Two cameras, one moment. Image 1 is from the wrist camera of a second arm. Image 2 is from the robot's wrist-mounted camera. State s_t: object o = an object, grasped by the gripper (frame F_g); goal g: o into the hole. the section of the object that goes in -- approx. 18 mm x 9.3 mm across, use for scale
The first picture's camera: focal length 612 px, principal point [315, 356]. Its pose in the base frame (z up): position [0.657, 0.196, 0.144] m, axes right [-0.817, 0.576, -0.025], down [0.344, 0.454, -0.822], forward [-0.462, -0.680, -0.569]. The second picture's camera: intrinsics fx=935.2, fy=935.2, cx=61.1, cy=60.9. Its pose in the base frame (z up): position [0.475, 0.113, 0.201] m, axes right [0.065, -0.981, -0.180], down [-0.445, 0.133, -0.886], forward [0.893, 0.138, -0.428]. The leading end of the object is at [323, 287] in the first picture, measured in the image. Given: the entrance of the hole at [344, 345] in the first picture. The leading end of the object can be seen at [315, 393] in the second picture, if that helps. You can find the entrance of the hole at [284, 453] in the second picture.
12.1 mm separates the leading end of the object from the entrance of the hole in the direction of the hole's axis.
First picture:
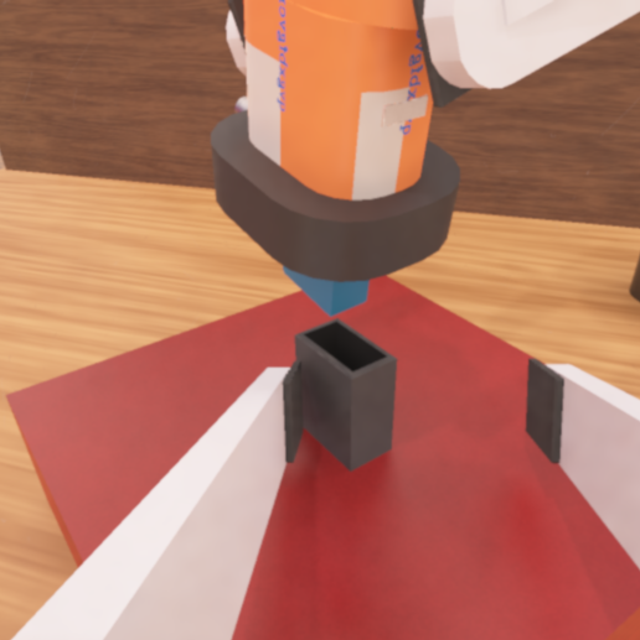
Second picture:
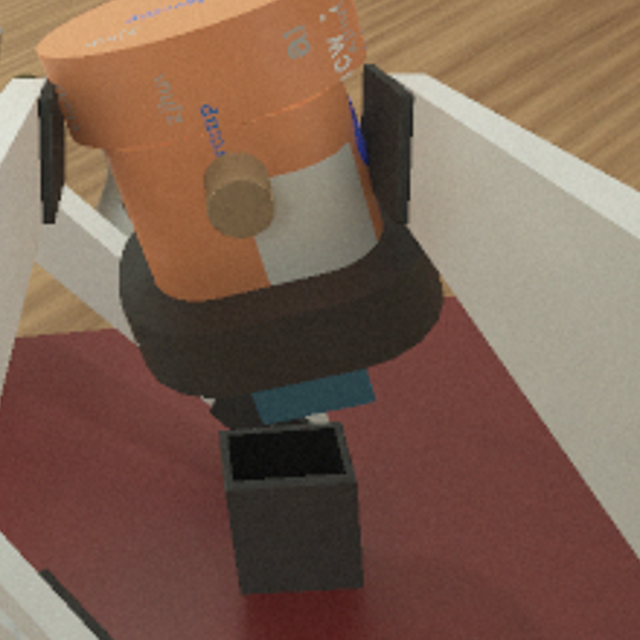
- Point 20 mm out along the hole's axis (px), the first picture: [344, 262]
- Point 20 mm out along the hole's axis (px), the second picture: [274, 364]
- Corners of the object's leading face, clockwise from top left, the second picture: [260, 385], [362, 363], [373, 402], [266, 424]
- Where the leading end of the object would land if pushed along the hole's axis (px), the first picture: [324, 335]
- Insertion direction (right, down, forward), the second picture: [0.18, 0.89, 0.43]
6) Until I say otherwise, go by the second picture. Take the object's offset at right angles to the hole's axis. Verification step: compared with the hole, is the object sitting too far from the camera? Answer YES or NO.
YES
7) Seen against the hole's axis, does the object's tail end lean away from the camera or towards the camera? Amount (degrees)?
Away, 2°
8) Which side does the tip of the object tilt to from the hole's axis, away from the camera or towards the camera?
Towards
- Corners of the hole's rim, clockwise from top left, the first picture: [303, 334], [336, 321], [387, 356], [352, 372]
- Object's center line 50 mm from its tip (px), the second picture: [227, 134]
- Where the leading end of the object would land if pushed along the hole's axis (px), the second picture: [319, 446]
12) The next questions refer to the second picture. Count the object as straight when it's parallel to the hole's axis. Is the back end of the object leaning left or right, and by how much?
Left, 10°
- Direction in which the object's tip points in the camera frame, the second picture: [0.35, 0.87, 0.35]
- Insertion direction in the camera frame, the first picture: [0.02, 0.82, 0.57]
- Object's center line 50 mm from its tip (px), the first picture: [338, 37]
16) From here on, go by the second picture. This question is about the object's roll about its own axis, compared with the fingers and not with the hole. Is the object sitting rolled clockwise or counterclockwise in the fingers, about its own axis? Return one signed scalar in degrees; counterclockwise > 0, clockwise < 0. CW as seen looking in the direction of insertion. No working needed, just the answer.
-1
